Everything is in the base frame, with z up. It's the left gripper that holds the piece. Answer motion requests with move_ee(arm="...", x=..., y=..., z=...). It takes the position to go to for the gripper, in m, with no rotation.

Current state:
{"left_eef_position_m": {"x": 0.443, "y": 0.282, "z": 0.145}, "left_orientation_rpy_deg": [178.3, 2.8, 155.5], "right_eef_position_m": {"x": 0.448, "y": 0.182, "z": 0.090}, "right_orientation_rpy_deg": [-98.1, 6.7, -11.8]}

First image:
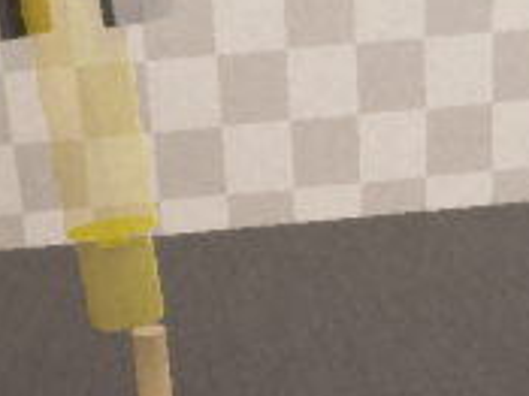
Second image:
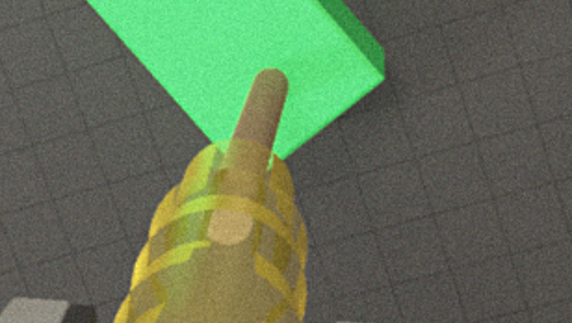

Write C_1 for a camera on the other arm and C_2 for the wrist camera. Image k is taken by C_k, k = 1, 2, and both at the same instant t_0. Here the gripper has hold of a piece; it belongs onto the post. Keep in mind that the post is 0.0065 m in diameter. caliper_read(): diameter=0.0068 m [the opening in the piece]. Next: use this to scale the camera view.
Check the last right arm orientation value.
[-98.1, 6.7, -11.8]

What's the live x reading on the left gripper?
0.443
